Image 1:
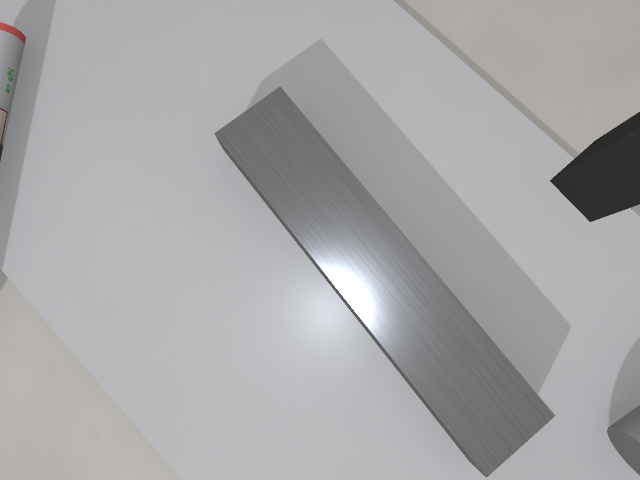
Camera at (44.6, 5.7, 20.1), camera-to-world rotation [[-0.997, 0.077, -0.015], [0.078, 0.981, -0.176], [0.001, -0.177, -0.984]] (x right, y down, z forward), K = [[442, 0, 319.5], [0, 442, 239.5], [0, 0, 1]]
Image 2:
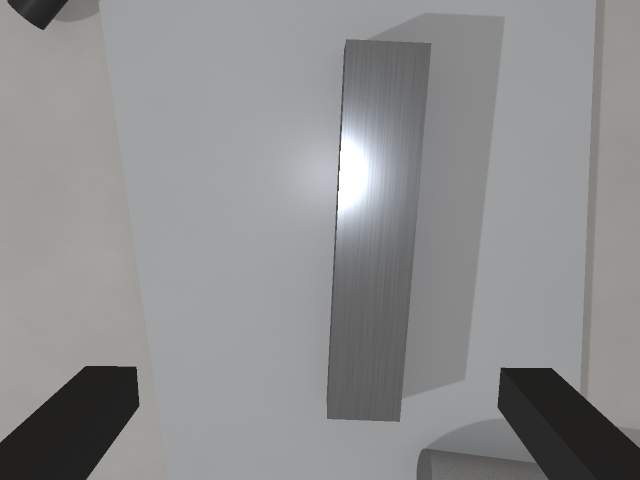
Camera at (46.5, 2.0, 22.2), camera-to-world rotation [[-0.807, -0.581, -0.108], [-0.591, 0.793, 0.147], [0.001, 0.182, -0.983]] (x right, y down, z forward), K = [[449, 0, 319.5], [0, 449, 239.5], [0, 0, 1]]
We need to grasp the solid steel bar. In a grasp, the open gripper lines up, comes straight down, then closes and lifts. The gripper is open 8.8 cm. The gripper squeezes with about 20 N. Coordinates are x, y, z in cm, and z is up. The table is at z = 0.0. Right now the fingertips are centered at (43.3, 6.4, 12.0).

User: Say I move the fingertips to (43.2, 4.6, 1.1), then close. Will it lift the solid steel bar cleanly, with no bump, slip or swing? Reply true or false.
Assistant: true

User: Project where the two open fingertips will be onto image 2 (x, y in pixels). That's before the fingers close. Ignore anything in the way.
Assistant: (251, 243) and (435, 244)

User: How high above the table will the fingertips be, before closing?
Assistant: 1.1 cm
